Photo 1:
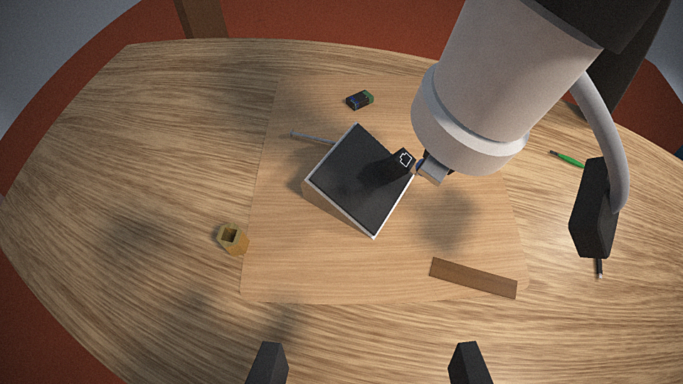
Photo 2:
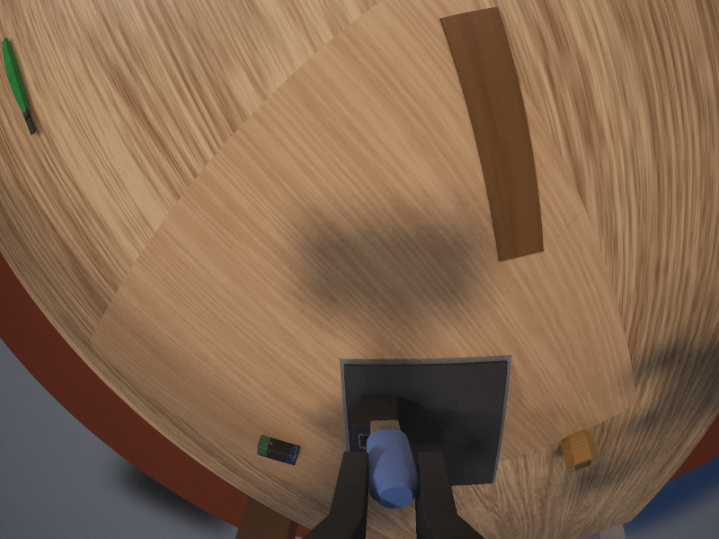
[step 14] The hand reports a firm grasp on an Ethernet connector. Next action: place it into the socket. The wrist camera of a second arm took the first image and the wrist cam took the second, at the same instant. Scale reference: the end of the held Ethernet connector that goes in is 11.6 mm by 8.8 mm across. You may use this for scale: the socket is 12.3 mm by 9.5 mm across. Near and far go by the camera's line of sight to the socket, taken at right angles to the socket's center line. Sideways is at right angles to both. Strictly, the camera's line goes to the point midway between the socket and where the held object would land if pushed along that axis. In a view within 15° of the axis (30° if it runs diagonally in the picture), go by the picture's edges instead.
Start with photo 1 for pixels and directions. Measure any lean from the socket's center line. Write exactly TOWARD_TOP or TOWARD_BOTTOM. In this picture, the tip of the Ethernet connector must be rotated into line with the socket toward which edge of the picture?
TOWARD_BOTTOM
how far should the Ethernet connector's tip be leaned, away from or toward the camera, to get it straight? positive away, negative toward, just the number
-7.8°
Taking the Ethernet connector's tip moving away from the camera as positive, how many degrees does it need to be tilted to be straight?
-7.8°
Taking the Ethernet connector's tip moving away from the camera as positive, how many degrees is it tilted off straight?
7.8°
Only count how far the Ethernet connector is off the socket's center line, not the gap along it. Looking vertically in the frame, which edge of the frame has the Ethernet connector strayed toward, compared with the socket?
The bottom edge
